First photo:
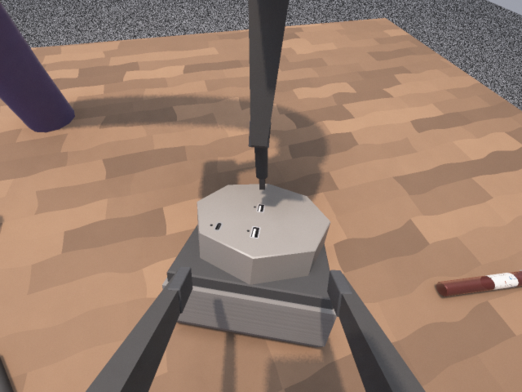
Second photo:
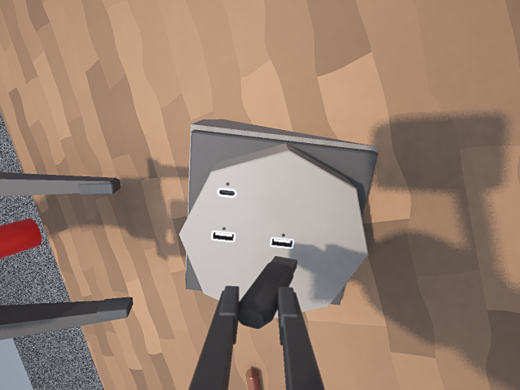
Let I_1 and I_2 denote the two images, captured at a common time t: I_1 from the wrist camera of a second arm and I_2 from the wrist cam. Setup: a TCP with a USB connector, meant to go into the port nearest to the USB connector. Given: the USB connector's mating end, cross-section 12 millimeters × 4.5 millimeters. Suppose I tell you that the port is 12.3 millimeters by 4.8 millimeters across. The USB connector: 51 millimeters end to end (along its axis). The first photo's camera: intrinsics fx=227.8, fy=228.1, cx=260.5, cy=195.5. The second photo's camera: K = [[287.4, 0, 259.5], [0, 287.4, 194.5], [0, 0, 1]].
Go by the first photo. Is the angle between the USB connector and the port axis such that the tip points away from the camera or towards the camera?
away
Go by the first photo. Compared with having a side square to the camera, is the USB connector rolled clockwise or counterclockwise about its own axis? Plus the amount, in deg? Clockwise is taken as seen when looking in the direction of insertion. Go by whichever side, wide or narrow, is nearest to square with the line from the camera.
Unclear from this view: probably between 27° clockwise and 5° counterclockwise. I'd look again from closer, or from another side.
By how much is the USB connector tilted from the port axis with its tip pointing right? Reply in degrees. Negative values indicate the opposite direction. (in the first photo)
6
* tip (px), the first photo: (262,184)
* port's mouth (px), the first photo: (260,208)
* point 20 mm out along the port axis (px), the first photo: (263,187)
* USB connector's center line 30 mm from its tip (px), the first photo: (261,154)
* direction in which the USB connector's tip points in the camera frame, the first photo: [0.03, 0.69, 0.72]
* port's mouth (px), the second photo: (282,242)
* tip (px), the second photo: (285,261)
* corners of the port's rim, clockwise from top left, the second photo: (272,238), (293,240), (291,247), (271,245)
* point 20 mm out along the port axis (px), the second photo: (284,261)
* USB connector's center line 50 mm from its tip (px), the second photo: (251,317)
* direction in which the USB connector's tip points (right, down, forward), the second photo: [0.33, -0.19, 0.93]
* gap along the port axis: 21 mm
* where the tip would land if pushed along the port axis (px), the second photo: (283,241)
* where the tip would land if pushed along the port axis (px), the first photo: (259,207)
